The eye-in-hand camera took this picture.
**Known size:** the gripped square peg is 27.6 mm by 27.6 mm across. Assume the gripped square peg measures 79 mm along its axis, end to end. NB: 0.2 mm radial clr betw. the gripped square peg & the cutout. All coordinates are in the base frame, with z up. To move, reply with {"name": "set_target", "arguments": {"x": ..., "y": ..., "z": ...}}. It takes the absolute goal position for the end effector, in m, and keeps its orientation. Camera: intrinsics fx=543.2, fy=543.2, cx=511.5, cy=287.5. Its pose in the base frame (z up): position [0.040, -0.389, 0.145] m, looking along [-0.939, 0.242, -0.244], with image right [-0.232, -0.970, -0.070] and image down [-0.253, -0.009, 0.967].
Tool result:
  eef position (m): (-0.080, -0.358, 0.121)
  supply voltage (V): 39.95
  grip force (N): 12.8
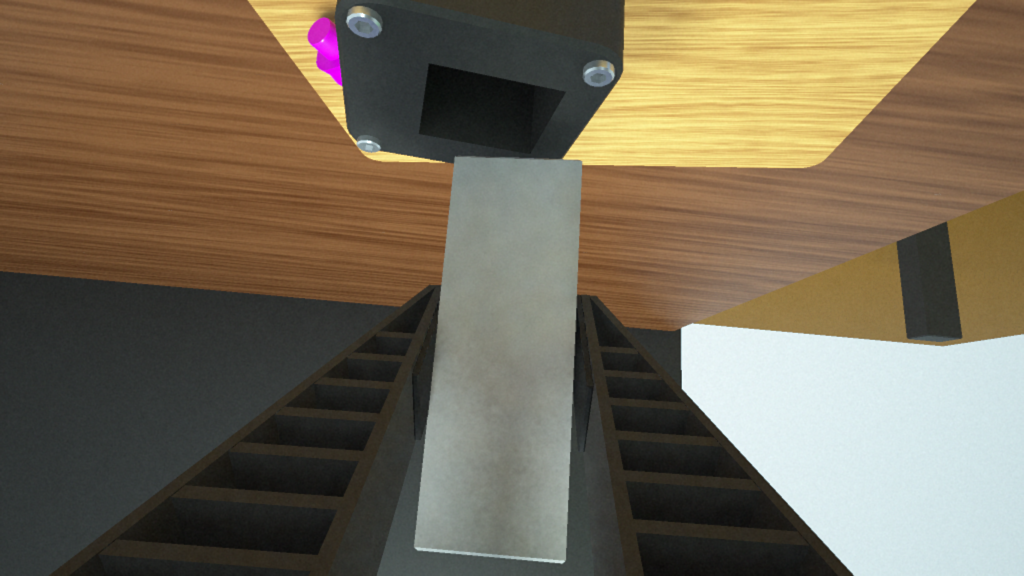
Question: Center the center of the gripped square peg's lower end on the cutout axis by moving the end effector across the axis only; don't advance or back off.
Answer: {"name": "set_target", "arguments": {"x": -0.066, "y": -0.352, "z": 0.121}}
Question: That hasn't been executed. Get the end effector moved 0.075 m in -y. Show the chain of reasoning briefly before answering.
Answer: Now at (-0.080, -0.358, 0.121)
Move by (0.000, -0.075, 0.000)
x: -0.080 + 0.000 = -0.080
y: -0.358 - 0.075 = -0.433
z: 0.121 + 0.000 = 0.121
=> {"name": "set_target", "arguments": {"x": -0.080, "y": -0.433, "z": 0.121}}
